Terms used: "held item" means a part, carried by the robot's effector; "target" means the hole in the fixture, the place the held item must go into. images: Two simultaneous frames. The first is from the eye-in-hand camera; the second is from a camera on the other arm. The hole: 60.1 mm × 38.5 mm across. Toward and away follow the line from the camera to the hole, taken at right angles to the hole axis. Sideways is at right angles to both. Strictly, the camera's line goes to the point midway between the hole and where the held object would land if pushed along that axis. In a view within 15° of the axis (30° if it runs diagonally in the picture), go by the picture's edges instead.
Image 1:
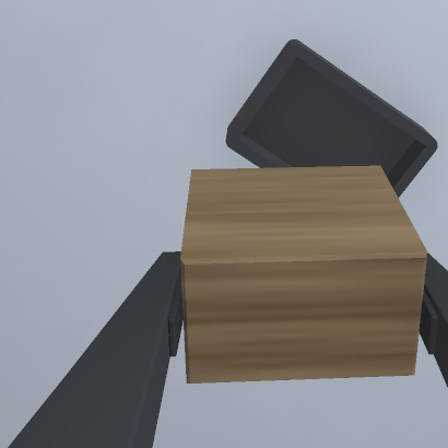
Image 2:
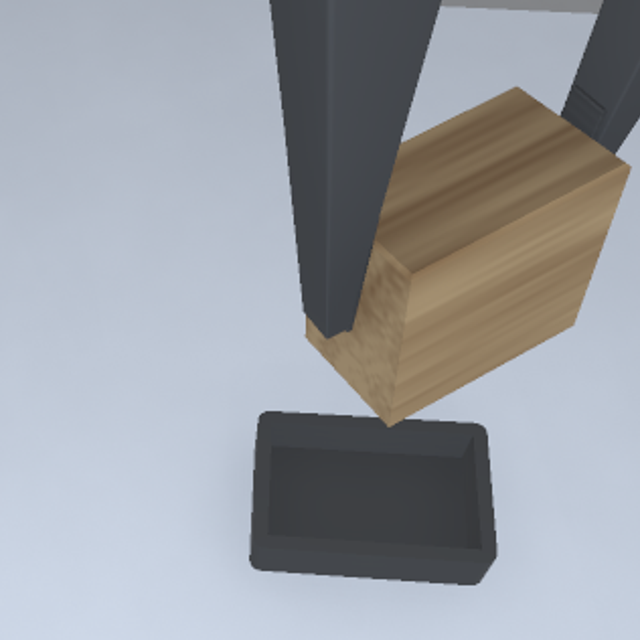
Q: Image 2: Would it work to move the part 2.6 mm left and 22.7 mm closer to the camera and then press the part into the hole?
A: Not yet. Tilt the part's rear end 6.1° right, pivoting on its leading end. Twist it 34.9° clockwise, as seen from its rear end. Then make that move, and push it straight in.
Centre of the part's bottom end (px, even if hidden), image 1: [285, 218]
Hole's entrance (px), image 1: [332, 143]
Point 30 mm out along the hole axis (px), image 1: [342, 168]
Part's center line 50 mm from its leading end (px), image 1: [303, 319]
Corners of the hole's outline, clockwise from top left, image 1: [297, 56], [425, 146], [364, 224], [237, 140]
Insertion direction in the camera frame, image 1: [-0.01, -0.25, 0.97]
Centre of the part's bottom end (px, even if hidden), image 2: [436, 334]
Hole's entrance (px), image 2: [372, 483]
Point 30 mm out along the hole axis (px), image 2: [392, 427]
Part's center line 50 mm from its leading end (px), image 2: [467, 178]
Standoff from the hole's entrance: 43.8 mm
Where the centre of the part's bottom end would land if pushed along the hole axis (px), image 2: [402, 425]
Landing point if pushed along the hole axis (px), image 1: [280, 173]
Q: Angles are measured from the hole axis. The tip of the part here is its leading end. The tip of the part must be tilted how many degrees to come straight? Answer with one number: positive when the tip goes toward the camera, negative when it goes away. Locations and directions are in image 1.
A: -6.4°
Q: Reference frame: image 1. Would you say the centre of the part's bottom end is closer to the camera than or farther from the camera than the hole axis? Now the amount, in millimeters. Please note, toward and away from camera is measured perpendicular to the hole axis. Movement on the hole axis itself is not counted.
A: Farther, 6.5 mm
